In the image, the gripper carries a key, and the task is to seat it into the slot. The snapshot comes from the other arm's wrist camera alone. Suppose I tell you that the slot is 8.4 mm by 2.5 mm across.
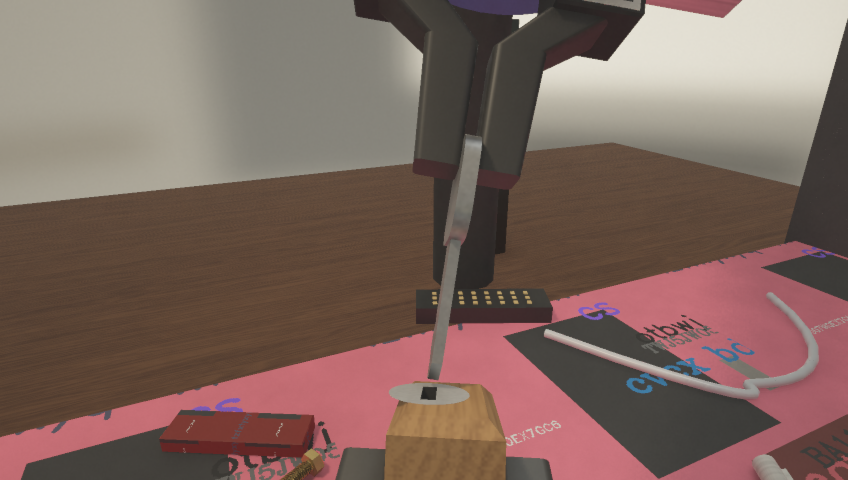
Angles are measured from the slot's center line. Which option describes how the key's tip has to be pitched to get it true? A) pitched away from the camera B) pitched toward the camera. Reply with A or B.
A

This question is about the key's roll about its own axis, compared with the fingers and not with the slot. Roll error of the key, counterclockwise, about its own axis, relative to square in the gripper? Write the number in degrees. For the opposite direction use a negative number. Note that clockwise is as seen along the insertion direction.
0

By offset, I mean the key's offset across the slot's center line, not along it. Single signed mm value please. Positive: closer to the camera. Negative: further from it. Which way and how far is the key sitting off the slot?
-4

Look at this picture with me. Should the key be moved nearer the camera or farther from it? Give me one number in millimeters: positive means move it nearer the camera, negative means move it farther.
+4 mm

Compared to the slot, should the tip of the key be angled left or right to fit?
Right.

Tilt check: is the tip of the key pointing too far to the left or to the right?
left
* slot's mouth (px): [429, 393]
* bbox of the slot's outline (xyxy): [420, 386, 437, 400]
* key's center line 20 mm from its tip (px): [449, 269]
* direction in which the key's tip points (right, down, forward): [-0.16, 0.97, -0.17]
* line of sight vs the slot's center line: 75 degrees
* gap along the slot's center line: 1 mm
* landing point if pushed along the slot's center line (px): [432, 387]
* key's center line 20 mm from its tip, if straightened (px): [436, 267]
